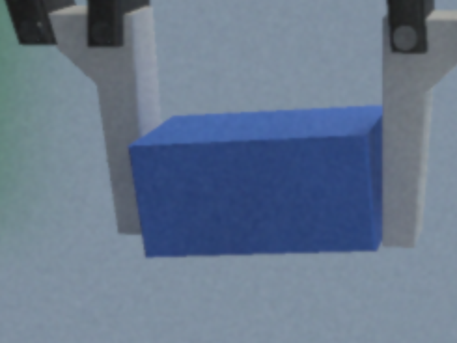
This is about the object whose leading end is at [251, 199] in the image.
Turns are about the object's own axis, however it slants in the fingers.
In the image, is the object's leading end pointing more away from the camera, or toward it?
toward

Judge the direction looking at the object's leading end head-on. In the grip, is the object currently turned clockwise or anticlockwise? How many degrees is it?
5 deg anticlockwise

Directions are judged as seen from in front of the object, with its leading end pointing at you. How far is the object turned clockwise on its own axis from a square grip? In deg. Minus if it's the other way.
-5
